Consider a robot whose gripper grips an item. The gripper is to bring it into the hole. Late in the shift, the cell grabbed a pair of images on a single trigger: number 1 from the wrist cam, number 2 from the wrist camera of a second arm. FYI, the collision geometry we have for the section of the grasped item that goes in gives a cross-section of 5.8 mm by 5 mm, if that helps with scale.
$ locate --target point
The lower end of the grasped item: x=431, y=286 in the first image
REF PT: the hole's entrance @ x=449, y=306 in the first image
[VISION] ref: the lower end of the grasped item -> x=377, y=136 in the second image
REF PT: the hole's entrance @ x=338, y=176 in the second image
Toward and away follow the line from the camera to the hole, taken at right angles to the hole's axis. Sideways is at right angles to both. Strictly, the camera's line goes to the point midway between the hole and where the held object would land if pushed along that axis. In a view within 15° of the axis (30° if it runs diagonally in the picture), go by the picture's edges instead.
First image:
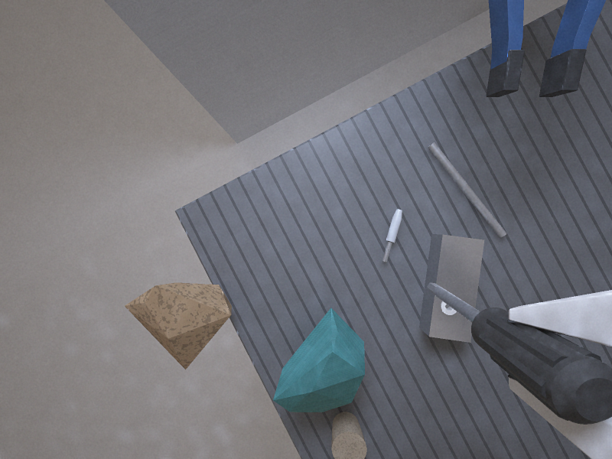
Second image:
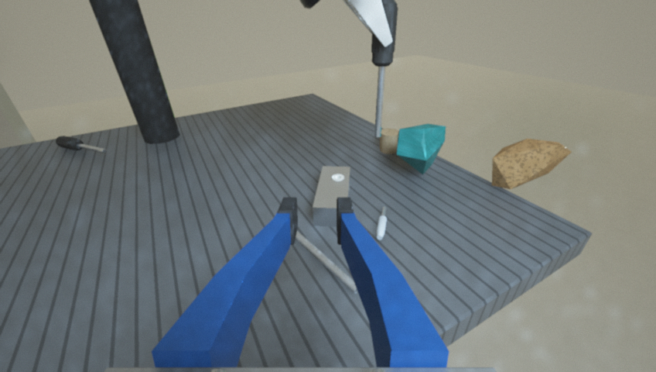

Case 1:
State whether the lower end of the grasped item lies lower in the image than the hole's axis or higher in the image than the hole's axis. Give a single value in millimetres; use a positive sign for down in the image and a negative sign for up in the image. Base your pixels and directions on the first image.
-5.8
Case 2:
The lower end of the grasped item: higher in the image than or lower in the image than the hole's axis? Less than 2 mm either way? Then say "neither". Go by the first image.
higher
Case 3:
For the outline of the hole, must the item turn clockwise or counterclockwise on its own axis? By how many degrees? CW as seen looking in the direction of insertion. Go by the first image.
Can't tell exactly from this view: probably between 14° clockwise and 17° counterclockwise. A closer look or another angle would help.
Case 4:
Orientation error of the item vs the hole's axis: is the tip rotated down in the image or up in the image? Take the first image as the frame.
up
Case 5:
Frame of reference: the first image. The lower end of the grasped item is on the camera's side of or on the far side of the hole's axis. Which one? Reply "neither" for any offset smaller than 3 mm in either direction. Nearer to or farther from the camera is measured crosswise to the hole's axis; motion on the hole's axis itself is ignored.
camera's side
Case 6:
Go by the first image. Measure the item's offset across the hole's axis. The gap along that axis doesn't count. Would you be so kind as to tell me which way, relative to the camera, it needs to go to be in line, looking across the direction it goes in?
Away from the camera
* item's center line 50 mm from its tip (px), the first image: x=476, y=317
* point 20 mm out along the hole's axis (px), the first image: x=462, y=314
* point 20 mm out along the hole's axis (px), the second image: x=337, y=160
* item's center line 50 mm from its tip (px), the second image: x=381, y=78
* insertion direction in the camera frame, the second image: [0.03, 0.84, 0.54]
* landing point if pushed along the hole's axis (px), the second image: x=374, y=188
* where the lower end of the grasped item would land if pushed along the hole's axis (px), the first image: x=403, y=273
